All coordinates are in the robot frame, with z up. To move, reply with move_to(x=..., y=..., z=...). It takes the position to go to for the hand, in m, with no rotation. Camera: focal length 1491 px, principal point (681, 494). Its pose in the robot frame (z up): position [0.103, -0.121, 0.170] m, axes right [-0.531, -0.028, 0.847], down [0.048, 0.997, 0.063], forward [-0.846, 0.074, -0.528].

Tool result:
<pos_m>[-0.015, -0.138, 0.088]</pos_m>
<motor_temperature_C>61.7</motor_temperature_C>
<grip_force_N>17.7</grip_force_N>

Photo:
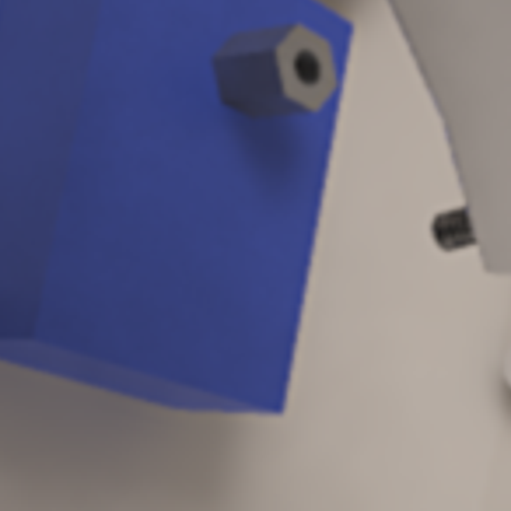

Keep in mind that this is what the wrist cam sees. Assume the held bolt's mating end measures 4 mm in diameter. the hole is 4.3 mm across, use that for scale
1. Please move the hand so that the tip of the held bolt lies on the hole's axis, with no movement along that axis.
move_to(x=-0.032, y=-0.161, z=0.088)
